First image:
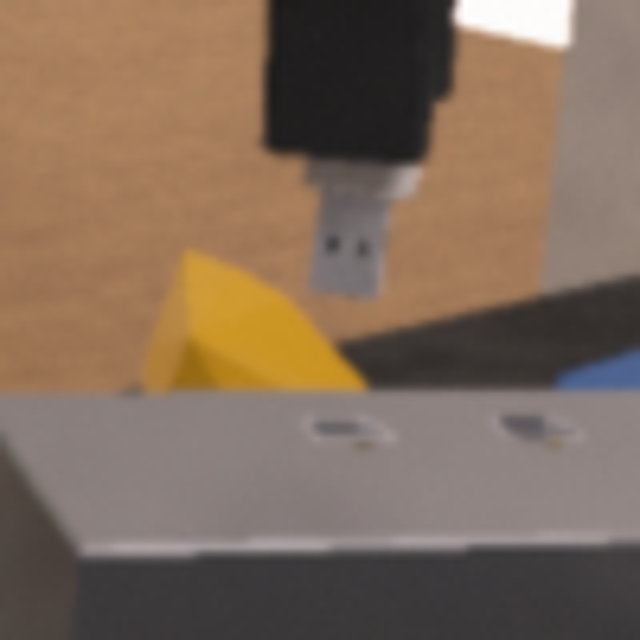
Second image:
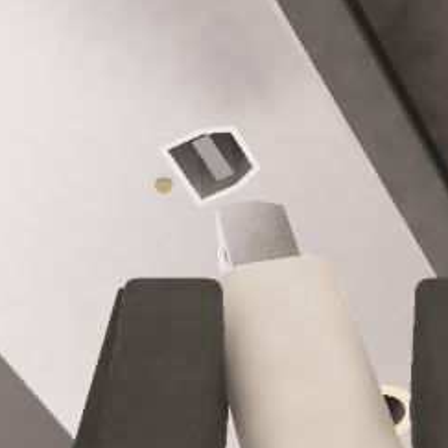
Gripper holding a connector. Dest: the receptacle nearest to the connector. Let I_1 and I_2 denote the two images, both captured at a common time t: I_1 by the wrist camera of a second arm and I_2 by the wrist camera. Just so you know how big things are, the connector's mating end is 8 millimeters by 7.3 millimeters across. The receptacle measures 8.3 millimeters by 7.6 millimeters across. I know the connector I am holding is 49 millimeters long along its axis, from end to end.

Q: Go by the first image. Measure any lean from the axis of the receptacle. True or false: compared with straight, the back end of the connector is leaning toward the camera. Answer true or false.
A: false
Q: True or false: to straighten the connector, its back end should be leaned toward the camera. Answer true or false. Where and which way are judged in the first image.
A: true
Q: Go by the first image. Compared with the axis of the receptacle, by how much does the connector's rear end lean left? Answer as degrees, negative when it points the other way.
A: -2.9
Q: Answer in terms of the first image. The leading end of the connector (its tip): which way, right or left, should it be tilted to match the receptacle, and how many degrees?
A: Right, 2.9°
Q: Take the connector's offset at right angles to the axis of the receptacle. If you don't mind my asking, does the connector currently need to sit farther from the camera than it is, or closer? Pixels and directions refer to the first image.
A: closer
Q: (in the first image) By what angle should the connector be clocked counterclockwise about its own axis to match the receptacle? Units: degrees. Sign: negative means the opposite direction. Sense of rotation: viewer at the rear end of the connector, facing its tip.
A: 25.8
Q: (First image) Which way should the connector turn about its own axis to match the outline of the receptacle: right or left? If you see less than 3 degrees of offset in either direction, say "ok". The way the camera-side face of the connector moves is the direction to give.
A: Right
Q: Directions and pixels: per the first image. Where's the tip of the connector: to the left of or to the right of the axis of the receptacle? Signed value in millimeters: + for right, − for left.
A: -1.6
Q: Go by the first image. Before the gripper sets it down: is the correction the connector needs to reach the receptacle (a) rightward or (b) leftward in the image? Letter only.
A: a
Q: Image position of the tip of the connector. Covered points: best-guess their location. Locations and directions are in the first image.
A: [344, 293]
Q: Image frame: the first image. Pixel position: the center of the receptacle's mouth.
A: [345, 429]
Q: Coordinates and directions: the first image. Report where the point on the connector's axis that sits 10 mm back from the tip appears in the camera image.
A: [356, 207]
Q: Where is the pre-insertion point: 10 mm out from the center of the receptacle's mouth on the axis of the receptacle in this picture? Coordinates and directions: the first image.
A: [353, 346]
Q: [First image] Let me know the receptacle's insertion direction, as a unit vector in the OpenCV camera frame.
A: [-0.05, 0.93, 0.35]
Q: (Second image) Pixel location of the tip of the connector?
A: [249, 228]
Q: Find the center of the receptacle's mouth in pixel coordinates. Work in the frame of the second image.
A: [213, 162]
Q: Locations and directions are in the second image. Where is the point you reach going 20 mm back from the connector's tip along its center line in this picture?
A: [290, 358]
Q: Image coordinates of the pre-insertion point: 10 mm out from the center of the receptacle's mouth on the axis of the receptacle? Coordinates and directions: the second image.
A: [215, 214]
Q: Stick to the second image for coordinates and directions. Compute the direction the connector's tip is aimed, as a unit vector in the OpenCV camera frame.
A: [-0.23, -0.60, 0.76]
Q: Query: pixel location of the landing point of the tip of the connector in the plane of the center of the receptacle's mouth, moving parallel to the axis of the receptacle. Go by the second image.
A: [243, 147]
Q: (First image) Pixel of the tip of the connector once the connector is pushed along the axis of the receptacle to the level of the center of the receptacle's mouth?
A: [333, 418]
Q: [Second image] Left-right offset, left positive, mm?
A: -3.6 mm
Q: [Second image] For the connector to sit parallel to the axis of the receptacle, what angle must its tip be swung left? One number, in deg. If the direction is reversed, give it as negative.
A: -8.6
